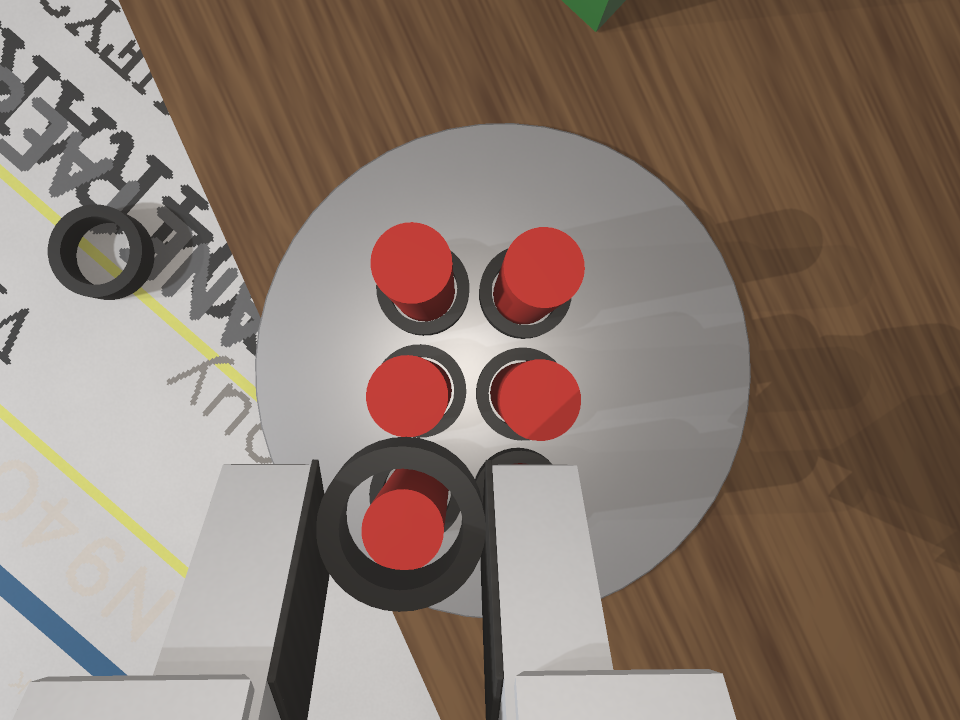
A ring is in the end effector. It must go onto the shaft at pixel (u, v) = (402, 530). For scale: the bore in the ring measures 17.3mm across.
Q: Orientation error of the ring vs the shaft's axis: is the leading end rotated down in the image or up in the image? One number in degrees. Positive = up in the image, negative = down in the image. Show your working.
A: Leading end at [404, 513]
10 mm back along its center line: [400, 535]
If it were straight, that would be at [398, 528]
The difference has a component of 7.0 px down in the image
At about 7.41 px/mm, that's 7.0 / 7.41 = 0.9 mm
Its back end leans asin(0.9 / 10) = 5° that way, so its leading end points up in the image
=> +5
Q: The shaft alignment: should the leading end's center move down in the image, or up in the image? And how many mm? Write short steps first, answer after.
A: Leading end at [404, 513], shaft at [402, 530]
Gap along the axis ≈ 30.6 mm
Pushed straight on, it lands at [417, 481]
Its miss has a component of 48.8 px up in the image
Scale that way ≈ 5.17 px/mm
Offset = 48.8 / 5.17 = 9.4 mm
=> down, 9.4 mm
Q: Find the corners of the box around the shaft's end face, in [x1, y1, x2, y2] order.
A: [361, 489, 443, 571]
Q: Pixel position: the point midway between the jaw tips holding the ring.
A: [405, 506]
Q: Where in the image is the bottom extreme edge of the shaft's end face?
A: [402, 571]
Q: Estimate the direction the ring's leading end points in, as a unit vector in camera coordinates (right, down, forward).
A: [-0.05, -0.08, 1.00]
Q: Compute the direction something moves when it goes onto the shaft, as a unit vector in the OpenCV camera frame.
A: [-0.03, 0.02, 1.00]
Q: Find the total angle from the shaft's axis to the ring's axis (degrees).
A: 6°
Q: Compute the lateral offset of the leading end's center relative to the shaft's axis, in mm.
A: 9.9 mm
